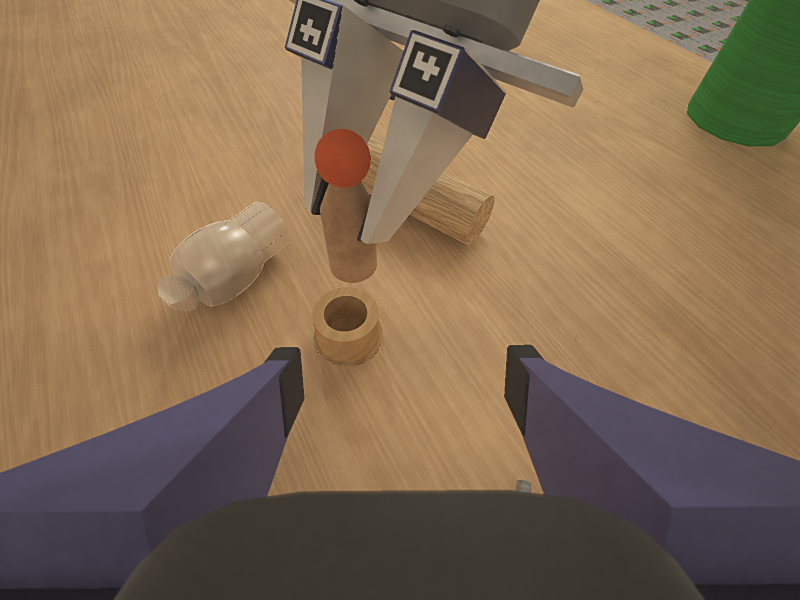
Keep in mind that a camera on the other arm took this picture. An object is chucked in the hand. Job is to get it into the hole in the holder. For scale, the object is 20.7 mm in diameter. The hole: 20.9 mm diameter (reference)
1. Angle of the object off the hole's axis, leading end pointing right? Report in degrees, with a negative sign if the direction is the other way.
0

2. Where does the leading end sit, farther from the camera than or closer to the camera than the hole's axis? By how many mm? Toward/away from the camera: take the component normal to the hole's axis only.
6 mm farther

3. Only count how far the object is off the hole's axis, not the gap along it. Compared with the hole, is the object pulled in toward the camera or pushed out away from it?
Pushed out

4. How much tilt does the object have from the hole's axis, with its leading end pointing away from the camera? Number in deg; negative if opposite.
+1

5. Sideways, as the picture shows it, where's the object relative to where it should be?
Too far right

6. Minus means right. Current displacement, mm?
-6 mm

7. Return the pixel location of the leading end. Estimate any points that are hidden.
(353, 264)

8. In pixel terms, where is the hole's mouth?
(345, 313)

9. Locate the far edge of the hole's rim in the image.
(343, 295)

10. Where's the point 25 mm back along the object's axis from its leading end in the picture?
(349, 223)

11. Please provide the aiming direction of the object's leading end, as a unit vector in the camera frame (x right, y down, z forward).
[-0.03, 0.58, 0.82]

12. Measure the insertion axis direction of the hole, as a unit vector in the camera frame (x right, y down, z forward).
[-0.03, 0.59, 0.81]

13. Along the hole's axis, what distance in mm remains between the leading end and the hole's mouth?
28 mm

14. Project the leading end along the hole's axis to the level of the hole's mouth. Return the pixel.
(356, 301)

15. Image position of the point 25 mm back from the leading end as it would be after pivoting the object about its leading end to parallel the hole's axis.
(349, 222)
